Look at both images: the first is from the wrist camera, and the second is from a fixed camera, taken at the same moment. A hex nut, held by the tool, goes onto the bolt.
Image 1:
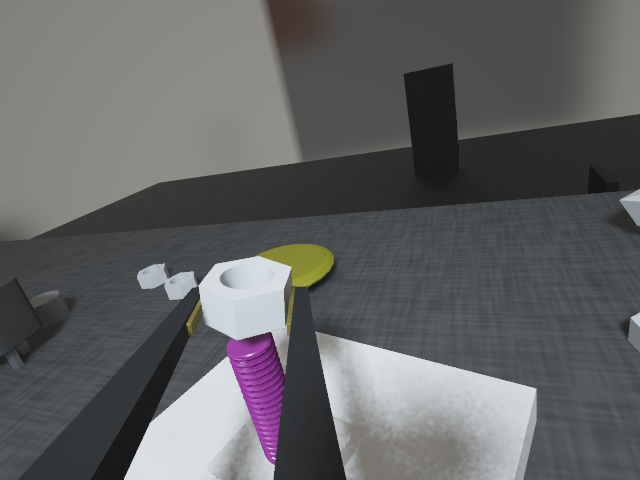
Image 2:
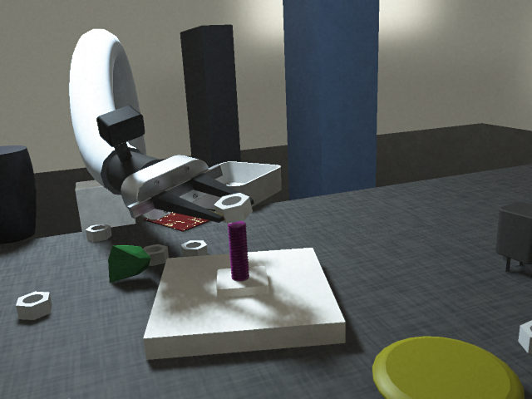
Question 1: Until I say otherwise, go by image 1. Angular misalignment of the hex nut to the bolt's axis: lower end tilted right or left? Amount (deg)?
11 deg left
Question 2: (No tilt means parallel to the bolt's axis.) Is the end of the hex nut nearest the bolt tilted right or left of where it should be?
left
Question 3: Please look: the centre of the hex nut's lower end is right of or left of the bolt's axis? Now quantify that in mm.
3.3 mm right
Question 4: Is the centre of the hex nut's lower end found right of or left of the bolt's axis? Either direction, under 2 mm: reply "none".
Right
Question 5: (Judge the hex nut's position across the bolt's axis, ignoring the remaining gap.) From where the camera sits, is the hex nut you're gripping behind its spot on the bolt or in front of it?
Behind
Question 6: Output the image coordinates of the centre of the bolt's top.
(248, 340)
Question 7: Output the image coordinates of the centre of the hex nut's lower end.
(250, 313)
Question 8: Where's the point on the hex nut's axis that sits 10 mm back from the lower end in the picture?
(248, 286)
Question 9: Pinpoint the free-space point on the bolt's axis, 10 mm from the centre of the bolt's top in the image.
(240, 315)
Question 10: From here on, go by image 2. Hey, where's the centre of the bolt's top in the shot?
(236, 223)
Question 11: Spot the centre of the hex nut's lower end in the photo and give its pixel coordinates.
(235, 215)
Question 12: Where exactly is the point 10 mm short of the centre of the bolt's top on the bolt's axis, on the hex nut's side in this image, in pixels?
(236, 212)
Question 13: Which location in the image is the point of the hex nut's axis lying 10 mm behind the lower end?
(232, 204)
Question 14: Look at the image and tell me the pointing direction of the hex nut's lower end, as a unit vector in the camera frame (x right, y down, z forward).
[0.20, 0.89, 0.41]
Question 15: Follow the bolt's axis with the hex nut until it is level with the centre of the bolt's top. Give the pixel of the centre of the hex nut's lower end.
(236, 225)
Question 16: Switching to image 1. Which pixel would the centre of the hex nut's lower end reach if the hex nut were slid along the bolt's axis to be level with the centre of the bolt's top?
(257, 334)
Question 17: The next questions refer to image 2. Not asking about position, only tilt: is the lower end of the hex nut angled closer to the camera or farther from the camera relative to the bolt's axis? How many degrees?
7 deg farther
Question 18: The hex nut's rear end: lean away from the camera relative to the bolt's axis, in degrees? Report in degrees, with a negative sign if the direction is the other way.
-7
